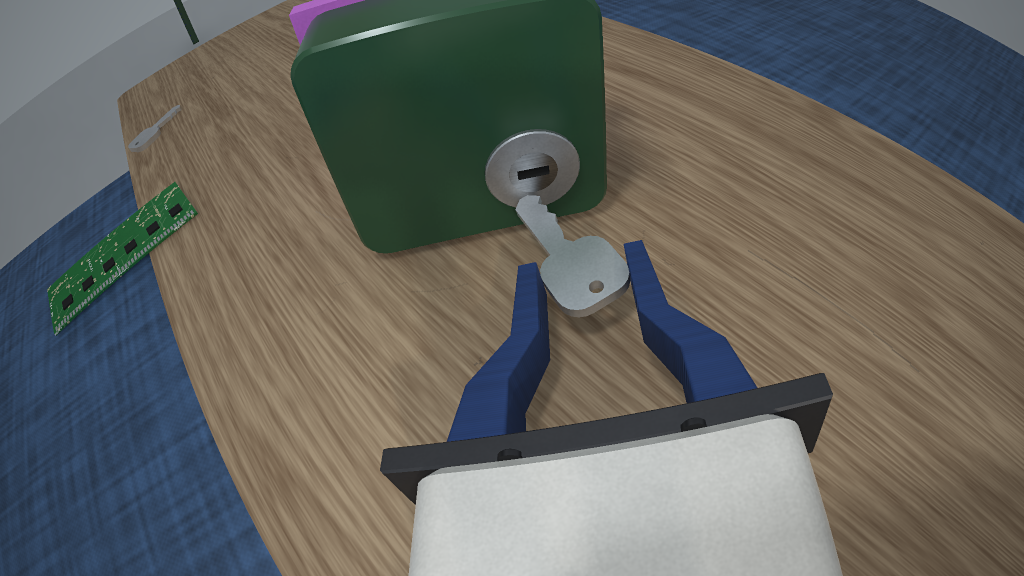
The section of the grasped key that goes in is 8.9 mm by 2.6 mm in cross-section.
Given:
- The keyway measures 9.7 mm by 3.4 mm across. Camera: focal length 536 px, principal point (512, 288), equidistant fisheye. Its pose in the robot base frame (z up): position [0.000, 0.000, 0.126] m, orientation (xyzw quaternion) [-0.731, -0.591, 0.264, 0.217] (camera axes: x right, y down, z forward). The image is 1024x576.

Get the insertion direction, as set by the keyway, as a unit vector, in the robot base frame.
[-1.00, 0.00, 0.00]

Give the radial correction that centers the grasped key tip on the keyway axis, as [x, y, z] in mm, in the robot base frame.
[0.0, 3.9, 9.5]

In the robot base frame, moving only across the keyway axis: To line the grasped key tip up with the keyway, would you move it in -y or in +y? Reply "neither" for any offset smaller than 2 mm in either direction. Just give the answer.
+y

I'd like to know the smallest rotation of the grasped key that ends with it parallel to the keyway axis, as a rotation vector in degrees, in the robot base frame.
[0, 0, -16]

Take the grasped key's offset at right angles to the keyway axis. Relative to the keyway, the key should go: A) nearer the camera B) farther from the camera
A

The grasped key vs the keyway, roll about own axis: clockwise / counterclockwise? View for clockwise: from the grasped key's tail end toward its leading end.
Counterclockwise

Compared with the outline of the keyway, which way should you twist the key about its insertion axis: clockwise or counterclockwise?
Twist it clockwise.

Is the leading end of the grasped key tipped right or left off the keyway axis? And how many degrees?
16° left

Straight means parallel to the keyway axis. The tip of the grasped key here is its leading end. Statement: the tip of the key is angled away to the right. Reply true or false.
false
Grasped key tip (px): (524, 200)
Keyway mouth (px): (533, 172)
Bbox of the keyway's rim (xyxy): [517, 165, 549, 180]
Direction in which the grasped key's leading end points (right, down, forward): [-0.43, -0.66, 0.61]
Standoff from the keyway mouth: 0.6 mm
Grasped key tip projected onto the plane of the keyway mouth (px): (524, 198)
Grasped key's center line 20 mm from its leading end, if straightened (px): (537, 244)
